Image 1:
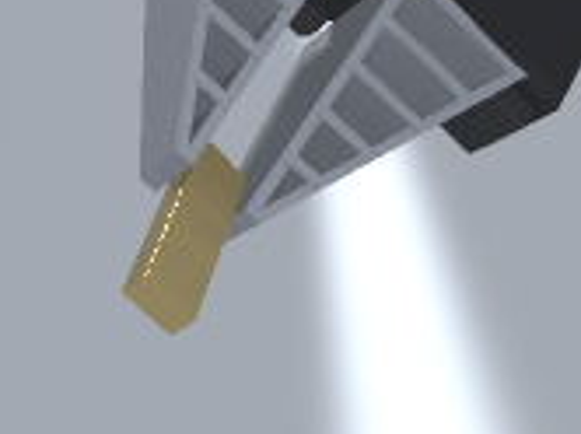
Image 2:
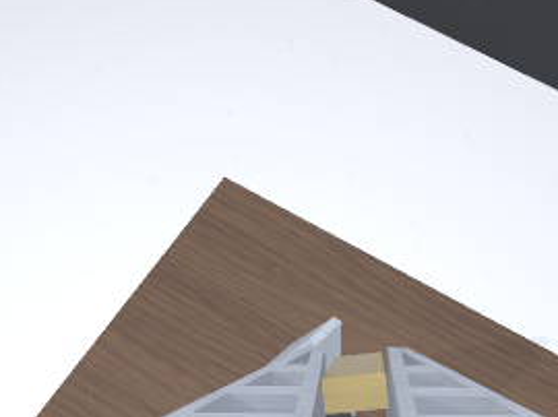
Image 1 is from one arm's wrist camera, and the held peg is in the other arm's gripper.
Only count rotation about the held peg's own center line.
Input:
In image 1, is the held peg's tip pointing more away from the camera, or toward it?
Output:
Toward
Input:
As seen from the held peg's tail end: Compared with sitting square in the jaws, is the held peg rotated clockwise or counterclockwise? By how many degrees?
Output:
Counterclockwise, 6 deg
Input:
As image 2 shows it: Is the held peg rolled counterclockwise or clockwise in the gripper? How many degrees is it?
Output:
Counterclockwise, 6 deg
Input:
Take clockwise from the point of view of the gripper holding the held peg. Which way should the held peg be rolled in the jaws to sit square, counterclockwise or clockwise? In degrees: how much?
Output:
Clockwise, 6 deg
